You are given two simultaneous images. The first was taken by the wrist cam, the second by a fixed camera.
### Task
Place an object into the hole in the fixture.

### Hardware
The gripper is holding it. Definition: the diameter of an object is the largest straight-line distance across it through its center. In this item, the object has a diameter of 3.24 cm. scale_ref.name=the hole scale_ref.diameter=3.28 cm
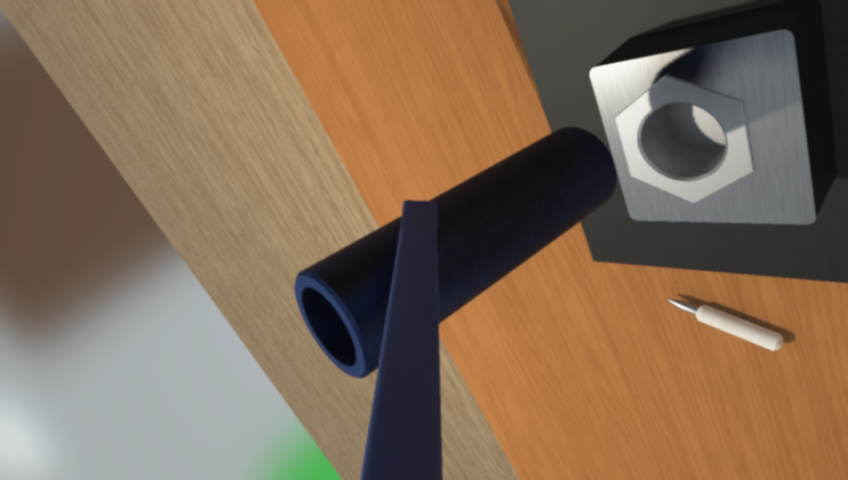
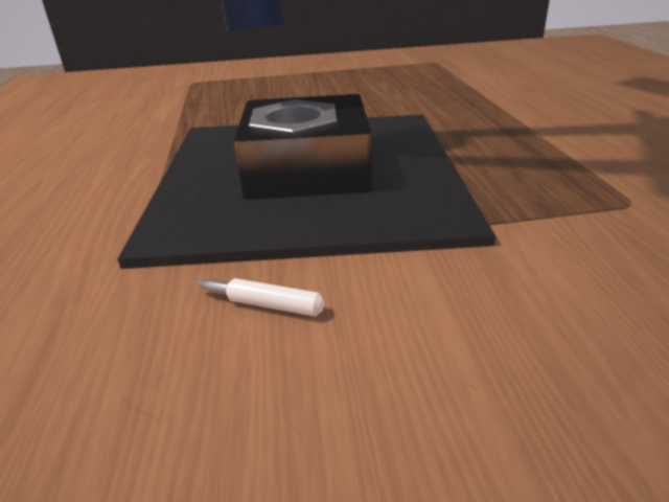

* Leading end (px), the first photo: (576, 169)
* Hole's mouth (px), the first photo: (680, 143)
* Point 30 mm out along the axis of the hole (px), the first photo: (648, 181)
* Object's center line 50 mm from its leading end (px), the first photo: (485, 227)
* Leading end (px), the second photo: (255, 27)
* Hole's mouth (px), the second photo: (293, 113)
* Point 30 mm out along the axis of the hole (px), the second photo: (288, 60)
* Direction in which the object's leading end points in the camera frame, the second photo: [0.12, 0.90, 0.42]
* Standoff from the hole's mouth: 45.1 mm
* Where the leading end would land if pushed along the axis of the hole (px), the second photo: (265, 107)
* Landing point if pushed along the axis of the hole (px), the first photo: (630, 115)

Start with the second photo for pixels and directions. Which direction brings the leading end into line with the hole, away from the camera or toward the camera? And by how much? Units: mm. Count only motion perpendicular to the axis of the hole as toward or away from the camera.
Toward, 15.7 mm

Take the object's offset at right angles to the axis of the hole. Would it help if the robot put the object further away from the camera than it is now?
No

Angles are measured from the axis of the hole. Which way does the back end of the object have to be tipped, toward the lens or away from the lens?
Toward the lens

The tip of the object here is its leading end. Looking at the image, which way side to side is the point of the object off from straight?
Right

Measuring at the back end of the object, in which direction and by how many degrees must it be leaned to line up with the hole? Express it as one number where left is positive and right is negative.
-3.6°

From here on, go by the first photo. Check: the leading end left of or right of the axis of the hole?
Left

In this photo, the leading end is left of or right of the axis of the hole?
Left
